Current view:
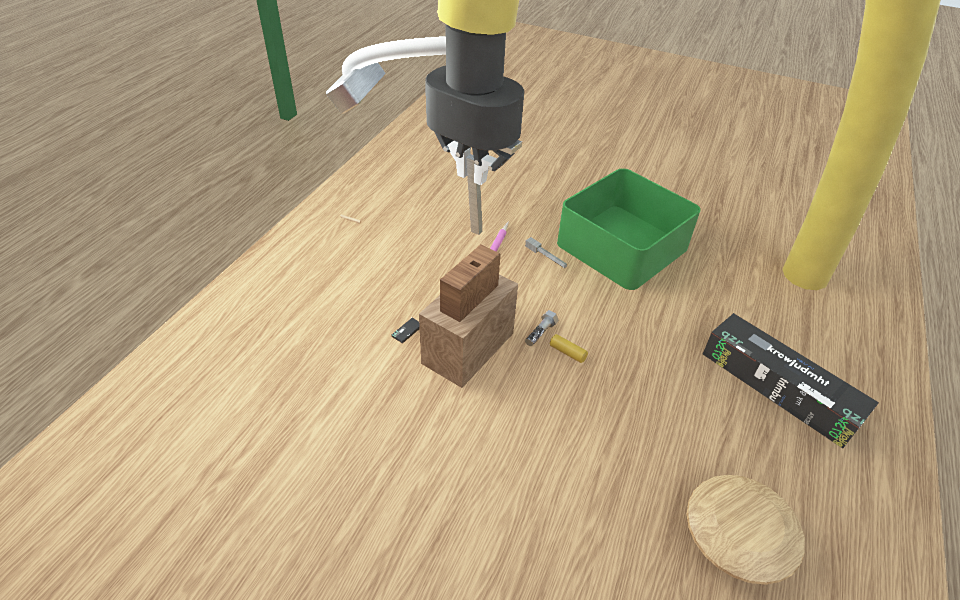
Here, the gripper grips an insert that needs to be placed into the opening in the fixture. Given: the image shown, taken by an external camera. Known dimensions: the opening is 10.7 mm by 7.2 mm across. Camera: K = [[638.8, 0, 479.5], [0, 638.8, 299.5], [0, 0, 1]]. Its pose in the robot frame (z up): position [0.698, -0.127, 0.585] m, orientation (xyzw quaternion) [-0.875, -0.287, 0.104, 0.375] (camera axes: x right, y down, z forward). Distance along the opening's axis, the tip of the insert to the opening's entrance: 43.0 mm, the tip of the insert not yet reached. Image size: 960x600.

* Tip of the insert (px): (476, 231)
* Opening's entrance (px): (475, 263)
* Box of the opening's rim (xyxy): [469, 260, 481, 267]
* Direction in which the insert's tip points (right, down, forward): [0.04, 0.71, 0.71]
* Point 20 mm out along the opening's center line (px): (475, 249)
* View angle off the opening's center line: 49 degrees
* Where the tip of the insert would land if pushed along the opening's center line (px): (475, 263)
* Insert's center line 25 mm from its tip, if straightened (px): (477, 211)
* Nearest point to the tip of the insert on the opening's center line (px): (476, 232)

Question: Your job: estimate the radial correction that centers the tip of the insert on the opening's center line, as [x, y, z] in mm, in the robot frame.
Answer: [0.4, -1.0, 0.0]

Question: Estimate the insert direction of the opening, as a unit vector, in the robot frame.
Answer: [0.00, 0.00, -1.00]

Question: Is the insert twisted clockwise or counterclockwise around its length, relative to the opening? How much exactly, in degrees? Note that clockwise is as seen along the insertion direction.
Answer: Hard to tell from this view: probably between 15 degrees clockwise and 22 degrees counterclockwise. A closer look or another angle would help.

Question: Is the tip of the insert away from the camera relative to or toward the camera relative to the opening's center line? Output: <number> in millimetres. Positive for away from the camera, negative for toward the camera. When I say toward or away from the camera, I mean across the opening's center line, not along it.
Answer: 1.0

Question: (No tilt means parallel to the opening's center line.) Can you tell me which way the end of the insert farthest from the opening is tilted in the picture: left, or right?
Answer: Left

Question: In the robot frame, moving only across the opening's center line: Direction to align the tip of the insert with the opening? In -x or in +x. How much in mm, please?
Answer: 0.4 mm +x
